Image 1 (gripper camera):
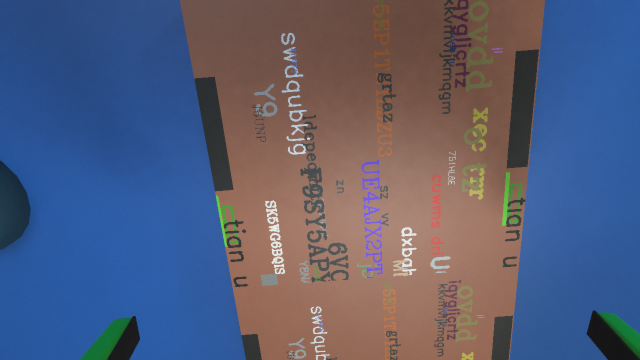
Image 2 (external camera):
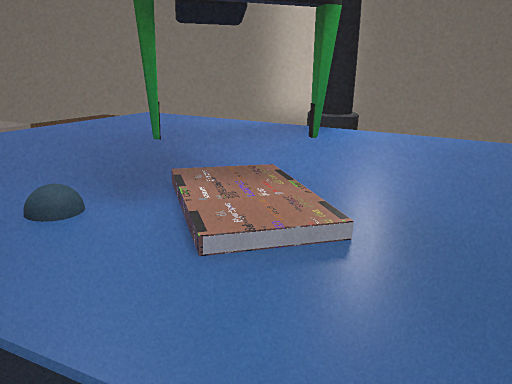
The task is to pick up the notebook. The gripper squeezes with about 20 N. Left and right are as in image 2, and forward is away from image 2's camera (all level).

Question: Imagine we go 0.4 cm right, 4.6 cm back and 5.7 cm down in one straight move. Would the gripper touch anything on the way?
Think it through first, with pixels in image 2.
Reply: Path of the gripper's tip: [238, 138] to [240, 247]
Height above the table: 4.9 cm to -0.8 cm
After 4.8 cm, a finger hits the notebook at [314, 201].
Answer: Yes
